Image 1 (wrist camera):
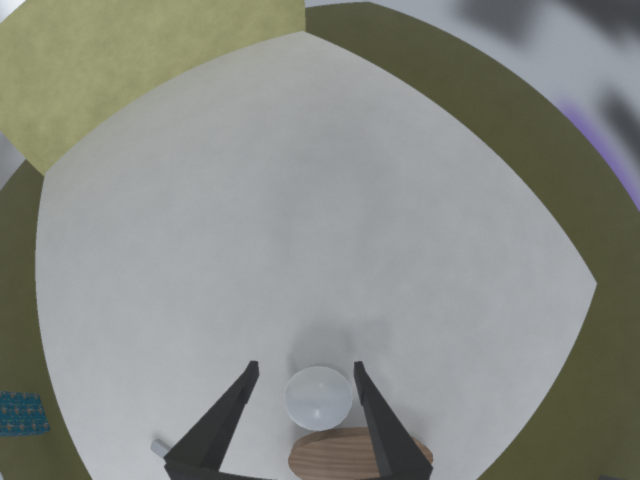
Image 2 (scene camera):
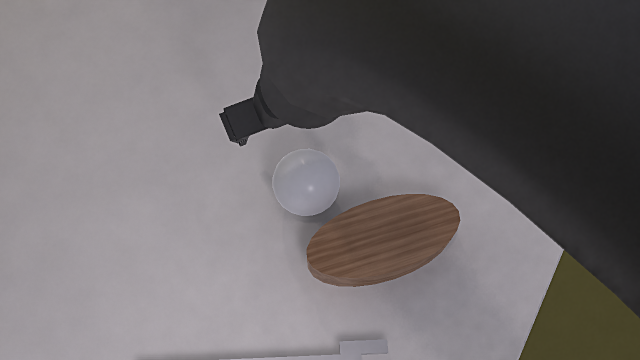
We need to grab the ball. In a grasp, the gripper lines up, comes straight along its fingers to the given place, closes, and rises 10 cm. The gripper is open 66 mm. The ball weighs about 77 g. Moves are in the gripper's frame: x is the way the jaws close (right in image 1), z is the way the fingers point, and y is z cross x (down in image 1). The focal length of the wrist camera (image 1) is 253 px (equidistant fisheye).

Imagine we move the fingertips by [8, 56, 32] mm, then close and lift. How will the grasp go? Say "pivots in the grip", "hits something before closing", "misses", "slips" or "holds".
holds

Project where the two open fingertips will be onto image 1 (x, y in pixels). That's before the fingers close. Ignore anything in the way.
[281, 403] and [355, 402]

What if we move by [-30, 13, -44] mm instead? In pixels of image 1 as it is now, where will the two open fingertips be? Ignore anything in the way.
[197, 413] and [307, 424]

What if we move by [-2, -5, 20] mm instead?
[261, 350] and [347, 351]

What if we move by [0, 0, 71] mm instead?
[275, 333] and [344, 333]

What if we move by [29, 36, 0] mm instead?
[302, 409] and [389, 404]
